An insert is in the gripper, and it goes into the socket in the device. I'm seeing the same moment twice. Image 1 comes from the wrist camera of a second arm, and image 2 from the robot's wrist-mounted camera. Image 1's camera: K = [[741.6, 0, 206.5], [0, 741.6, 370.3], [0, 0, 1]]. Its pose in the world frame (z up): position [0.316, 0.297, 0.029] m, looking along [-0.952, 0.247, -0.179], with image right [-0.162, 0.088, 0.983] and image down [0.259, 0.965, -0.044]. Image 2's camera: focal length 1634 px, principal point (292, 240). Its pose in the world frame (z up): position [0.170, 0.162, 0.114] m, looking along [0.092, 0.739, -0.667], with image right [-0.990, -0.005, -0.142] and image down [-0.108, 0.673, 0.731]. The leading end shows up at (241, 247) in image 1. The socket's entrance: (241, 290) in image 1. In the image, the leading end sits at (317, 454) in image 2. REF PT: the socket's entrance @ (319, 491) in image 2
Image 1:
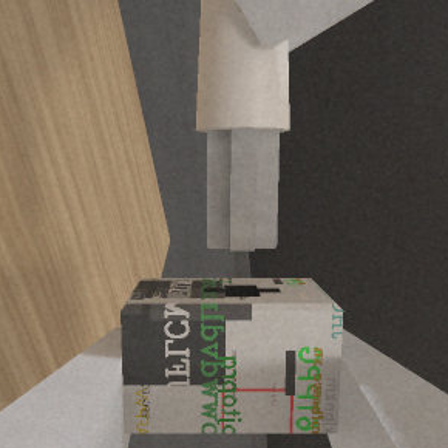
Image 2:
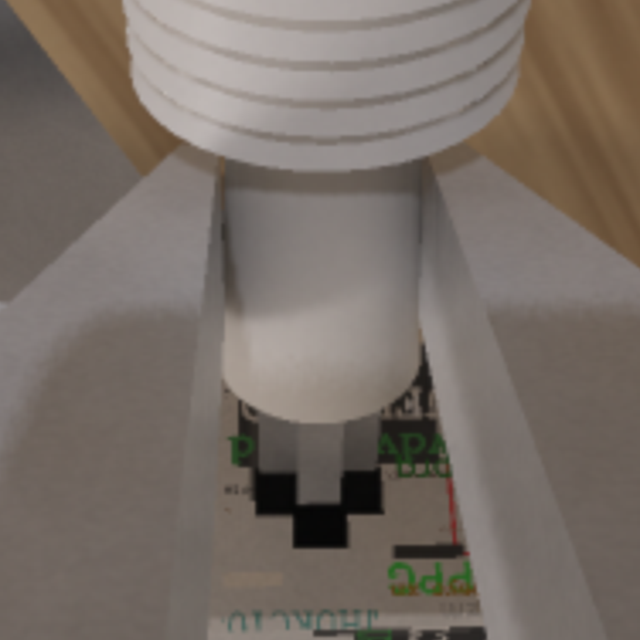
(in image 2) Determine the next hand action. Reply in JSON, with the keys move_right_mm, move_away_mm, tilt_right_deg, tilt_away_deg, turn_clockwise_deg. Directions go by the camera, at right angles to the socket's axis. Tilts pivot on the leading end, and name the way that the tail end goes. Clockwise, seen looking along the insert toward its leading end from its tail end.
{"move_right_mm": 0.3, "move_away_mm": -0.2, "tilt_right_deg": 0, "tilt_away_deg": 0, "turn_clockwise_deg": 0}
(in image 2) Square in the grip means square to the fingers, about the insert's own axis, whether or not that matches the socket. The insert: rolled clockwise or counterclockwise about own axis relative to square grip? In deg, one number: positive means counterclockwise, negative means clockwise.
0
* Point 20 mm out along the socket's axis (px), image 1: (243, 178)
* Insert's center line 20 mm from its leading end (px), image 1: (242, 132)
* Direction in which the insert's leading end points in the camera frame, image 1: [0.00, 0.97, 0.26]
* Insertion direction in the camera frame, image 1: [0.00, 0.97, 0.26]
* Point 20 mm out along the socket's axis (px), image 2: (321, 397)
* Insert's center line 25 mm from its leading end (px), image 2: (319, 325)
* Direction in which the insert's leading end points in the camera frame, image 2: [0.00, 0.61, 0.80]
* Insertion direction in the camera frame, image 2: [0.00, 0.61, 0.80]
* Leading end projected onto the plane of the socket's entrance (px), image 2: (316, 489)
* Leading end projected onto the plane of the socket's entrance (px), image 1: (240, 290)
